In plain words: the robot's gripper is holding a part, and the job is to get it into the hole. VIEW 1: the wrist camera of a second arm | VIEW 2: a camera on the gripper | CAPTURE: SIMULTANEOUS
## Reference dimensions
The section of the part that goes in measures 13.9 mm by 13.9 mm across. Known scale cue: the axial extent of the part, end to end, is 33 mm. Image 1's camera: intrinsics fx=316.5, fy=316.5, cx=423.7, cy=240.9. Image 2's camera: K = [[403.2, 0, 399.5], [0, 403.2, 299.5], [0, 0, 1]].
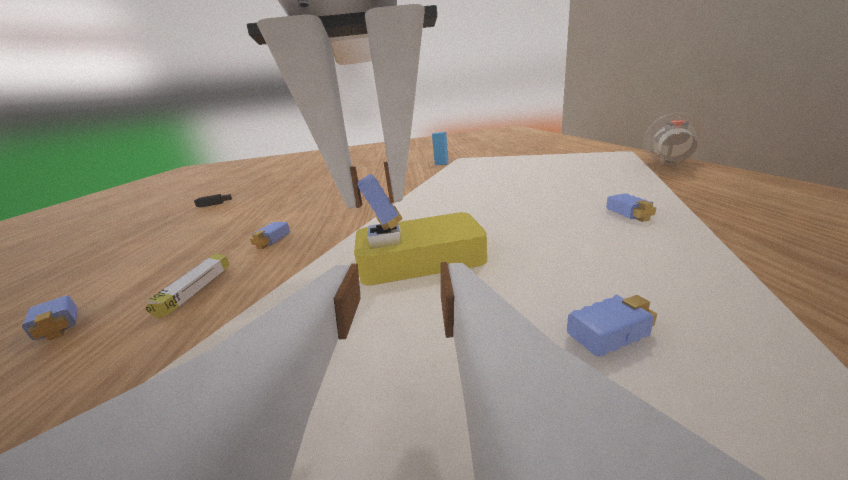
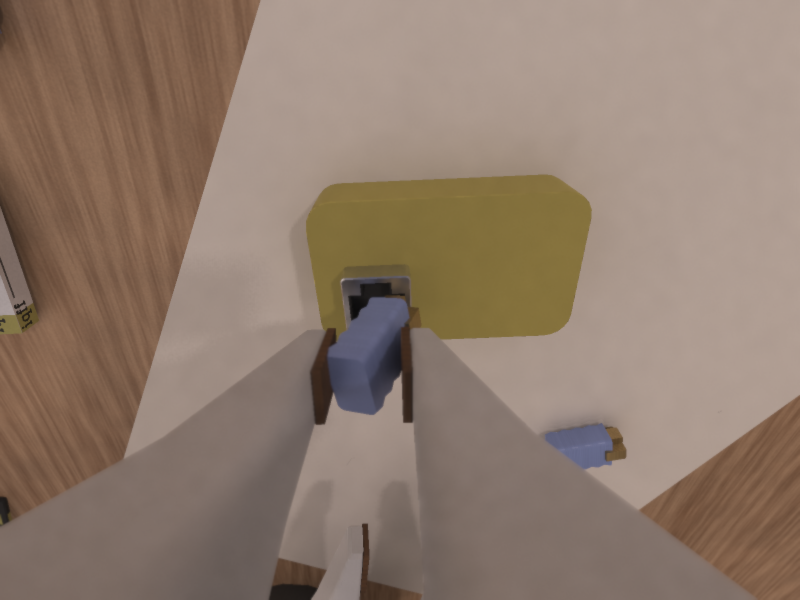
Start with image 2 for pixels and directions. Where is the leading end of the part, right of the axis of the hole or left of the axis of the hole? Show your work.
Tip at (399, 314), hole at (377, 307)
Gap along the axis ≈ 2.7 mm
Pushed straight in, it lands at (399, 309)
Its miss has a component of 21.9 px right
Scale that way ≈ 3.22 px/mm
Offset = 21.9 / 3.22 = 6.8 mm
Answer: right
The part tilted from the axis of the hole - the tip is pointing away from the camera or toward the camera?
toward
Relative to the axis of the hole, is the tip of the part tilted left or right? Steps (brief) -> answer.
Tip at (399, 314)
30 mm back along its center line: (355, 378)
If it were straight, that would be at (401, 381)
The difference has a component of 45.9 px left
At about 4.11 px/mm, that's 45.9 / 4.11 = 11.2 mm
Its rear end leans asin(11.2 / 30) = 22° that way, so its tip points right
Answer: right
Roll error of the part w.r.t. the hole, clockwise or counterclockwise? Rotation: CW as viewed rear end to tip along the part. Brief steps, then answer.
Across its tip, its midline runs from (380, 313) to (419, 315)
Matched to the hole, that would run from (379, 310) to (420, 318)
So it's rolled about 8° counterclockwise
Answer: counterclockwise
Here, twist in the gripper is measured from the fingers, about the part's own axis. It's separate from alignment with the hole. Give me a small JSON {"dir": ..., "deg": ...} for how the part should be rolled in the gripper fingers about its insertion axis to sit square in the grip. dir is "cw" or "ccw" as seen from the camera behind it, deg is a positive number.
{"dir": "cw", "deg": 10}
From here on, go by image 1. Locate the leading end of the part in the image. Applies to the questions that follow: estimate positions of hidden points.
(393, 223)
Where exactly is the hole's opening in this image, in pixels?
(383, 228)
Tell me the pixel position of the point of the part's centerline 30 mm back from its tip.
(367, 183)
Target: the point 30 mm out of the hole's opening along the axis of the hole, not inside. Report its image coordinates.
(375, 183)
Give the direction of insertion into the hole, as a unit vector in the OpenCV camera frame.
[0.11, 0.91, 0.41]
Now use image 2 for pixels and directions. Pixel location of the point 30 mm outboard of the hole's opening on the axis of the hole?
(373, 372)
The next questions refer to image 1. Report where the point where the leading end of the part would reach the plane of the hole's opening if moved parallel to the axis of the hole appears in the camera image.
(393, 227)
